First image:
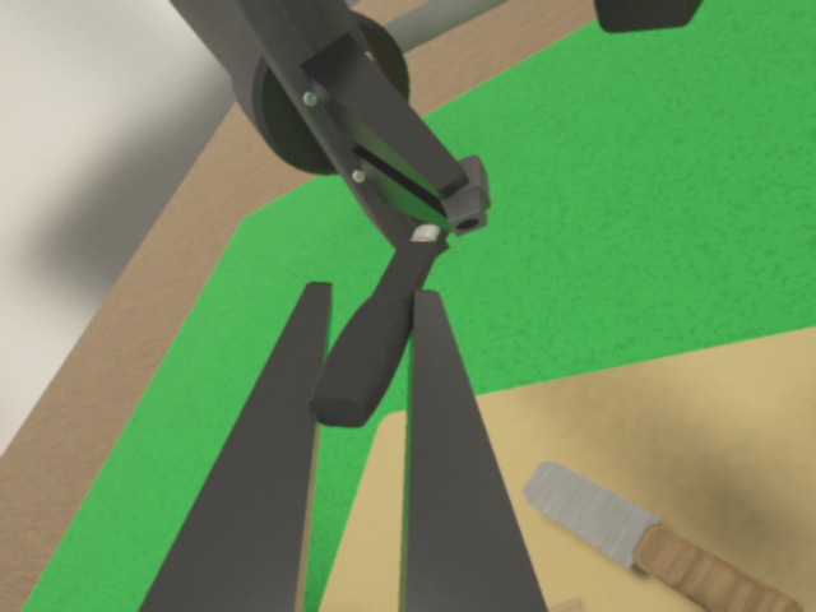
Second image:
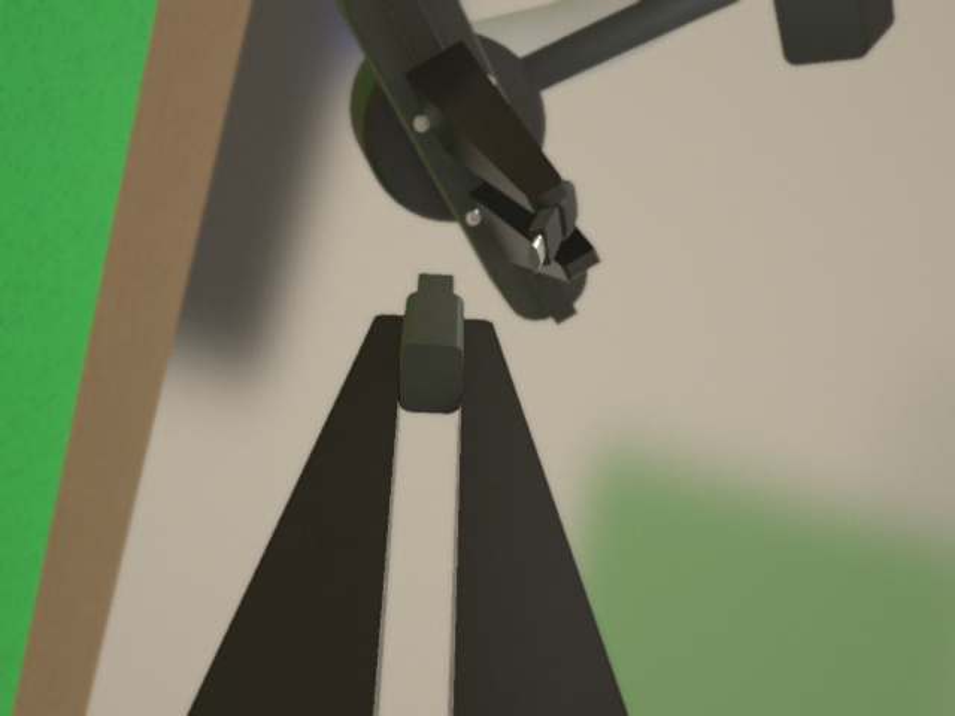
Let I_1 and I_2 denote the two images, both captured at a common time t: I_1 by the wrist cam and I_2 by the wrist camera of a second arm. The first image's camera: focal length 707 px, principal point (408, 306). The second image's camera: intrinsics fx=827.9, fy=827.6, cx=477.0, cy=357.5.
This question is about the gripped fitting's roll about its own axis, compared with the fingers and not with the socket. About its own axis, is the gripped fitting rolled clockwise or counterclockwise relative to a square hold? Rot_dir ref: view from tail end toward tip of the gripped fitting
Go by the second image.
counterclockwise
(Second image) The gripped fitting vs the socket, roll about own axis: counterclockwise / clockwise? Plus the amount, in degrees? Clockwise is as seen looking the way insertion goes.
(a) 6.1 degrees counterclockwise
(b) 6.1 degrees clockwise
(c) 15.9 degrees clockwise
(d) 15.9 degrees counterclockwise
c
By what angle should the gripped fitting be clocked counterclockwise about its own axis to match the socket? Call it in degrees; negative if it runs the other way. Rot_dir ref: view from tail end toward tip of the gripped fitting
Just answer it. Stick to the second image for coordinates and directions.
15.9
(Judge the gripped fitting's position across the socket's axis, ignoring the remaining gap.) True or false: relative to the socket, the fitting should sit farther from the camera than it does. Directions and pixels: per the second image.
False
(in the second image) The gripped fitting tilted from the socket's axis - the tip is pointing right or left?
left
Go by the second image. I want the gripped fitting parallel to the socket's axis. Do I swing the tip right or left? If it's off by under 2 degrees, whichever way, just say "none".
right
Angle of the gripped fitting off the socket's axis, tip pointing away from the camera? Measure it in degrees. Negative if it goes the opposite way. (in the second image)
-11.4
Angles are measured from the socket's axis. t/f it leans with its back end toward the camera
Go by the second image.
false
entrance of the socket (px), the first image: (467, 224)
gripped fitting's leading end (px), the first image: (428, 229)
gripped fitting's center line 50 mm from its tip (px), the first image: (355, 377)
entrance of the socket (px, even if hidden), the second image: (435, 297)
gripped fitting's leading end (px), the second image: (534, 258)
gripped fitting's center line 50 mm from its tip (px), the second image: (561, 204)
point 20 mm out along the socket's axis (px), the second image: (437, 244)
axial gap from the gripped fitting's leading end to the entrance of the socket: 22.1 mm
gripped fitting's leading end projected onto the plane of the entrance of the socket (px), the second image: (543, 317)
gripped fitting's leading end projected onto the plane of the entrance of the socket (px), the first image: (427, 172)
